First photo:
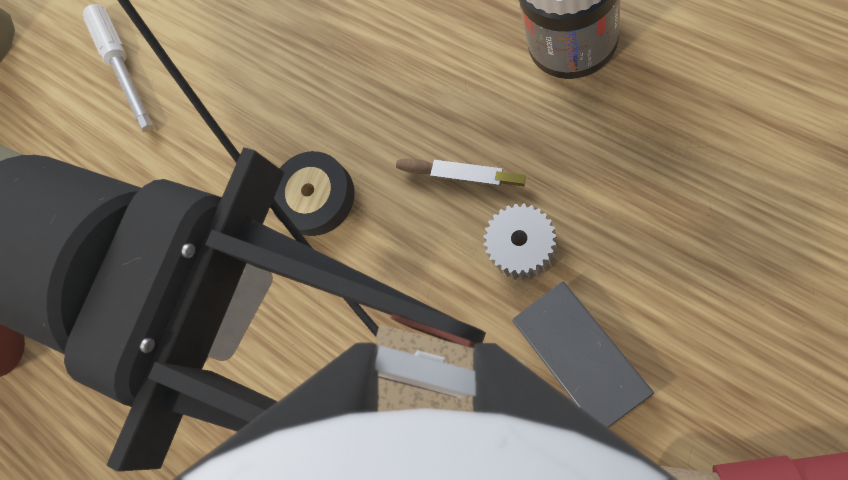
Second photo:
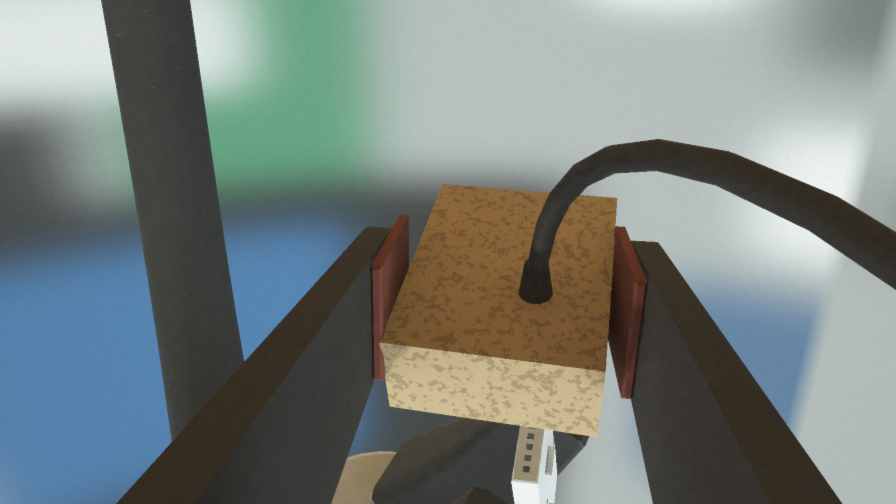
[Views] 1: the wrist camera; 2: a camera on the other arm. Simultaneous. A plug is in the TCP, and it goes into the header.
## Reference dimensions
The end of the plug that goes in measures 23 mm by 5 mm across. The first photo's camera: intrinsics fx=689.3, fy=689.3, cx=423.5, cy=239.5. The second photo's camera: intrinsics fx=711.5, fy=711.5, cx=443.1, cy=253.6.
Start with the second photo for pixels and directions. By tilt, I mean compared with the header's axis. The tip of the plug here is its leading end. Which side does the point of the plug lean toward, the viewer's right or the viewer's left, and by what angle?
The viewer's left, 4.8°
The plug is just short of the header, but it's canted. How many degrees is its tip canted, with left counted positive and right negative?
+4.8°
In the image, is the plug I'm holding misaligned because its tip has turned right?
No
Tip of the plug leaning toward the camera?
Yes
